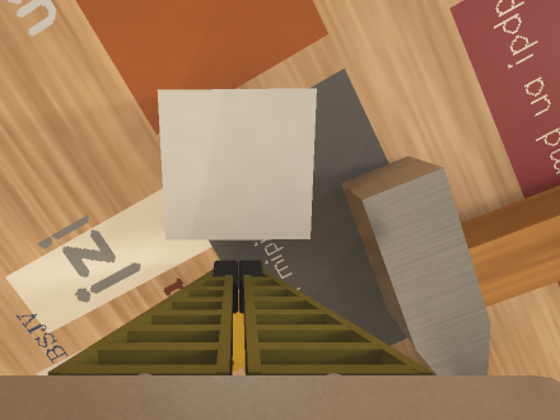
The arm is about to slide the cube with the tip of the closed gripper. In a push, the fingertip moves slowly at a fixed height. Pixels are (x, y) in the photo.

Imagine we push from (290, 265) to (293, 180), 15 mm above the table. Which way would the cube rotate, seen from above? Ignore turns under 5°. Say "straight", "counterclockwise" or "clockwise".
counterclockwise

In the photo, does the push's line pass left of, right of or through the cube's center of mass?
Right of it

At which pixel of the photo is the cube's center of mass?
(237, 157)
